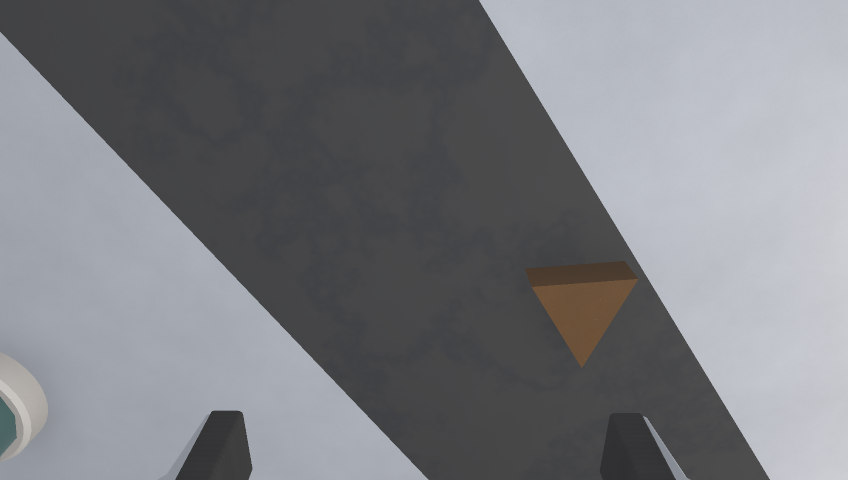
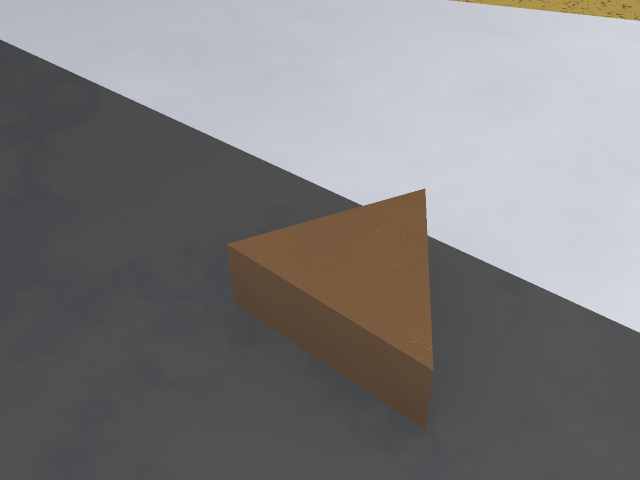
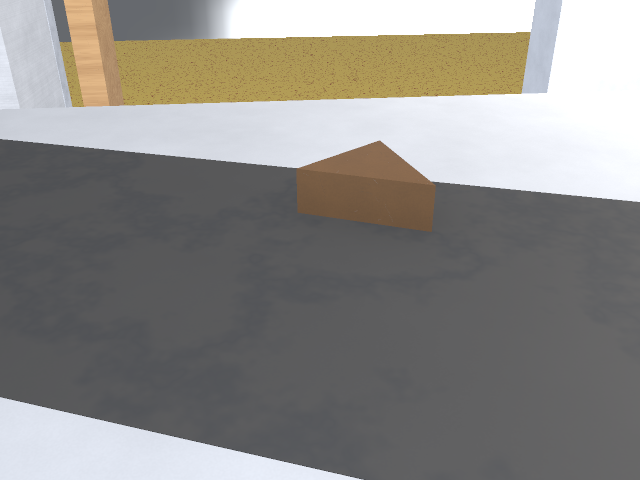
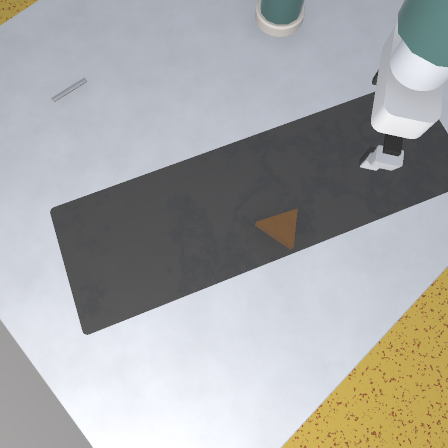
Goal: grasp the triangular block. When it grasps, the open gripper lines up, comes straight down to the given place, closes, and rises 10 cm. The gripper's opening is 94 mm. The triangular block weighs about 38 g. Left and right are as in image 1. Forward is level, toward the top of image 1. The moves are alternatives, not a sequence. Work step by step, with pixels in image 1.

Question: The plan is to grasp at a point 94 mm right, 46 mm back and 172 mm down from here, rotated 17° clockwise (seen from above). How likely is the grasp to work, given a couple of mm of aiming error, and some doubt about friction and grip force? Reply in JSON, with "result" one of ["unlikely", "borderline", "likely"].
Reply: Open fingertips: (510, 263) and (656, 303)
Their height above the table: 12 mm
Way in: clear.
The fingers overlap it by 11 mm from their tips.
Width at the pads: 55 mm
Once gripped, the pads press on it head-on.
Weight: about 38 g
Center of mass: (578, 302), 14 mm horizontally from the middle of where it's gripped
The pads can hold that.
Answer: {"result": "likely"}

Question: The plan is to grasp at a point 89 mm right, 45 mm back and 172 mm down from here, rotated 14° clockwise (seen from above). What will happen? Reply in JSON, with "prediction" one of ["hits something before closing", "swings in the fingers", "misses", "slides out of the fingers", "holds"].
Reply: Open fingertips: (500, 265) and (650, 299)
Their height above the table: 13 mm
Way in: clear.
The fingers overlap it by 11 mm from their tips.
Width at the pads: 55 mm
Once gripped, the pads press on it head-on.
Weight: about 38 g
Center of mass: (578, 302), 14 mm horizontally from the middle of where it's gripped
The pads can hold that.
Answer: {"prediction": "holds"}
